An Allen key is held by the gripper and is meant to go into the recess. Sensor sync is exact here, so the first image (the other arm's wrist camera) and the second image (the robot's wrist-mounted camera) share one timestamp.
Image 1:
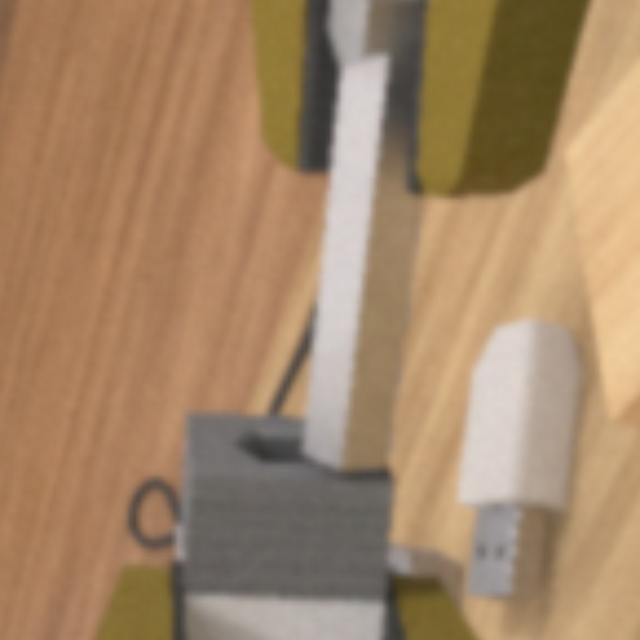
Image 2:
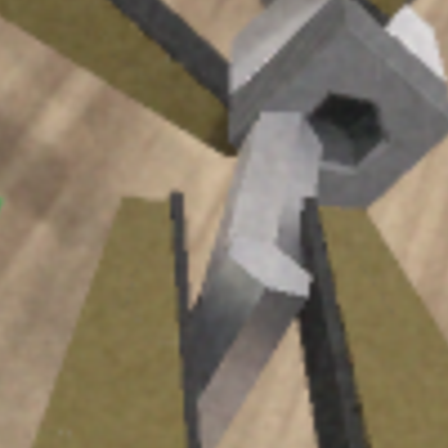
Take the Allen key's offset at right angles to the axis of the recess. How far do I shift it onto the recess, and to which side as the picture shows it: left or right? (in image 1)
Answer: 4.7 mm to the left
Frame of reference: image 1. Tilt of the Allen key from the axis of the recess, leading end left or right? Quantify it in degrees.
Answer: Left, 1.1 degrees
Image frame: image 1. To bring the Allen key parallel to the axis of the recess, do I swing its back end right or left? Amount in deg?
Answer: Left, 1.1 degrees
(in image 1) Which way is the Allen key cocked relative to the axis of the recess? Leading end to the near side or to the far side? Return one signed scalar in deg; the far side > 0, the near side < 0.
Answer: 7.5
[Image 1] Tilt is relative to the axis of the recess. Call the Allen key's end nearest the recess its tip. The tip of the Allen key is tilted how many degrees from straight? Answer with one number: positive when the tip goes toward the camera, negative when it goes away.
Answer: -7.5°
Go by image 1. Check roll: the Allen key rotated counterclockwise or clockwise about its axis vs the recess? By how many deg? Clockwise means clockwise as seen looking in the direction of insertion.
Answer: Counterclockwise, 15.3 degrees
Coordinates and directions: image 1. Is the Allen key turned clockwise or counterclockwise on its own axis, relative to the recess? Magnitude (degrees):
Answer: Counterclockwise, 15.3 degrees
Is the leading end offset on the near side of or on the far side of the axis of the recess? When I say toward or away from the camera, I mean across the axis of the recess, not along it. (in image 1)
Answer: Near side
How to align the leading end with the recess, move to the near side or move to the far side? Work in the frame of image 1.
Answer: Far side
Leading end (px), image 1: [347, 453]
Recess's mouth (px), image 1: [286, 446]
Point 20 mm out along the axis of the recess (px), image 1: [306, 195]
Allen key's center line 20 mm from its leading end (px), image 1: [375, 207]
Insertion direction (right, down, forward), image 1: [-0.07, 0.94, 0.33]
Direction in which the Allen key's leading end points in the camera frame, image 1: [-0.08, 0.89, 0.45]
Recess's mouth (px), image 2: [343, 133]
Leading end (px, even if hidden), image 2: [282, 144]
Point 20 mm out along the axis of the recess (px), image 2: [355, 238]
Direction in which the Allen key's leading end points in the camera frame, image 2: [0.10, -0.28, 0.96]
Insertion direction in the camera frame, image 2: [0.01, -0.36, 0.93]
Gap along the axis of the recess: 0.0009 m
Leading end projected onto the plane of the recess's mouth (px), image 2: [282, 139]
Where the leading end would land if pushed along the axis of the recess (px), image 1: [346, 464]
